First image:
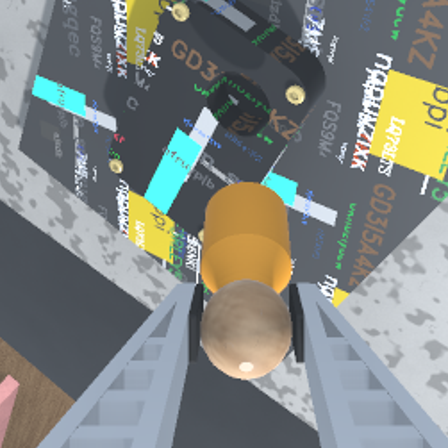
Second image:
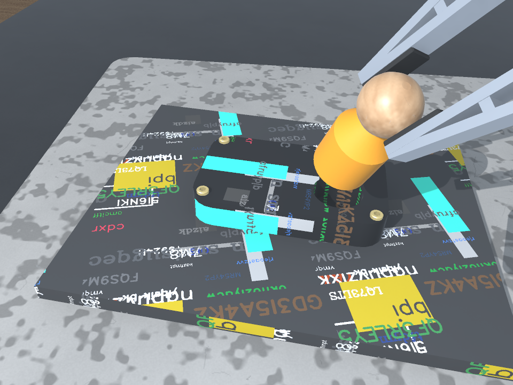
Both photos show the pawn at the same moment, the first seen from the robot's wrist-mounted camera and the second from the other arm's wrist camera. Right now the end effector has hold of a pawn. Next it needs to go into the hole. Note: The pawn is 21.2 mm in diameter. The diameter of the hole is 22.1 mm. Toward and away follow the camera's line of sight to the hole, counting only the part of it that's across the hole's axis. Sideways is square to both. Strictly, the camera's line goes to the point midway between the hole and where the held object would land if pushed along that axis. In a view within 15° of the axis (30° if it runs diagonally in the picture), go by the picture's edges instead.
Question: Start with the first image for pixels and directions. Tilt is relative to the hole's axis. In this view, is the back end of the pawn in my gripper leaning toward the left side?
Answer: No
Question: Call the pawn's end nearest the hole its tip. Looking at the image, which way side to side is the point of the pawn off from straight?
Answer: Left
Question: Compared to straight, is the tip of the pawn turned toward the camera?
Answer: No
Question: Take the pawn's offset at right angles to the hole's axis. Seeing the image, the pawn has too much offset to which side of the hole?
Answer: The right
